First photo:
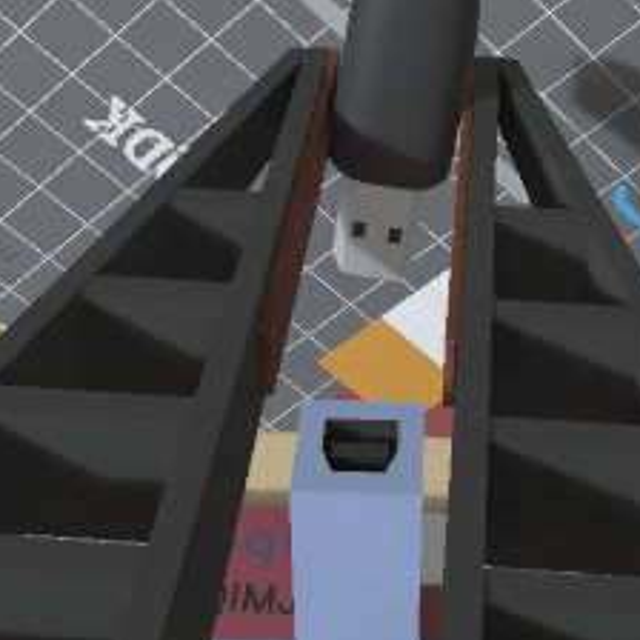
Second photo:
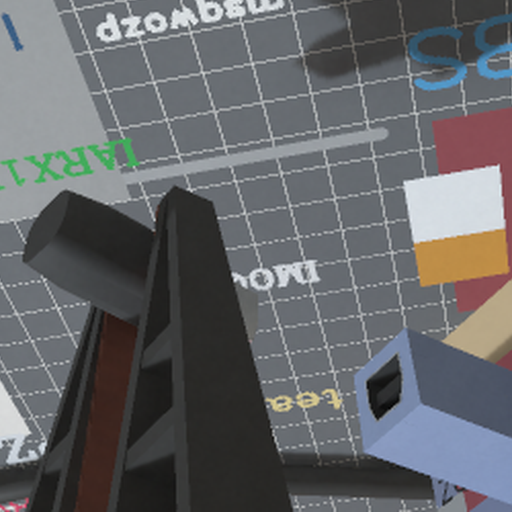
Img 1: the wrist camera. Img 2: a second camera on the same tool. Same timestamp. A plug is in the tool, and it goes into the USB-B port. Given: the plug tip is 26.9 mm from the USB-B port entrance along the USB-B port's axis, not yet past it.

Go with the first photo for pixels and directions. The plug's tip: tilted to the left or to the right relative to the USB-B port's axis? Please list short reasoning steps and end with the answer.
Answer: Tip at [372, 255]
20 mm back along its center line: [402, 87]
If it were straight, that would be at [373, 86]
The difference has a component of 29.0 px to the right
At about 10.68 px/mm, that's 29.0 / 10.68 = 2.7 mm
Its tail end leans asin(2.7 / 20) = 8° that way, so its tip points to the left
Answer: Left

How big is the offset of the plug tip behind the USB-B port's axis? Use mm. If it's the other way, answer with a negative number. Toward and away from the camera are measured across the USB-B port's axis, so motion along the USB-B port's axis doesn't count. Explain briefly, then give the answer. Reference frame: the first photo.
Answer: The first photo: tip at [372, 255], USB-B port at [360, 445]
The second photo: tip at [241, 329], USB-B port at [385, 388]
Let g be the gap along the axis, d the offset away from the first photo's camera, and s the offset to the right in the first photo
s ≈ 1.3 mm
In the first photo it looks 18.2 mm out along the axis: 0.69 g + 0.73 d = 18.2
In the second photo it looks -0.6 mm across the axis (down is positive): -0.69 d - 0.72 s = -0.6
Solving: g = 26.9 mm, d = -0.5 mm
Answer: -0.5

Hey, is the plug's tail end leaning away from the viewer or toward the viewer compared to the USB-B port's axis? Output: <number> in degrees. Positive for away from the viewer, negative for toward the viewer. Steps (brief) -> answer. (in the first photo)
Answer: If it were straight, the plug would be seen about 51° from end-on
It's seen about 52° from end-on
Its tail end leans 52 - 51 = 1° away from the viewer, so its tip points toward the viewer
Answer: 1

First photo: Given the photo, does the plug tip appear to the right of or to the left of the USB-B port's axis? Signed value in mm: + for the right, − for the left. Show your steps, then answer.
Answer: Tip at [372, 255], USB-B port at [360, 445]
Gap along the axis ≈ 26.9 mm
Pushed straight in, it lands at [371, 448]
Its miss has a component of 11.6 px to the right
Scale that way ≈ 9.05 px/mm
Offset = 11.6 / 9.05 = 1.3 mm
Answer: 1.3

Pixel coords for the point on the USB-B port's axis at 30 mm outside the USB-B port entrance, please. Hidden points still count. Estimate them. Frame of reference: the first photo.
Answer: [359, 228]

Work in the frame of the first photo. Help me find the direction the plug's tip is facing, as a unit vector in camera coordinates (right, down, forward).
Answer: [-0.16, 0.87, 0.47]

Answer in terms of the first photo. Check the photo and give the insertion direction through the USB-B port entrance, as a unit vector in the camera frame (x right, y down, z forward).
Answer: [-0.02, 0.88, 0.48]

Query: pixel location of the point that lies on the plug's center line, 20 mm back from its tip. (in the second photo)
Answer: [129, 270]

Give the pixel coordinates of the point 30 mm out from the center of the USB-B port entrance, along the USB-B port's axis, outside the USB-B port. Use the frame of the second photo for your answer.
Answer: [218, 325]

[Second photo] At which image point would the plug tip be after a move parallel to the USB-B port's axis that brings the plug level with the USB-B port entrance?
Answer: [390, 386]

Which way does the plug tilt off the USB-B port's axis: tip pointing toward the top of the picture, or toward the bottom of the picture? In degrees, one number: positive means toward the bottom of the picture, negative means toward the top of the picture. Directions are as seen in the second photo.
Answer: 6
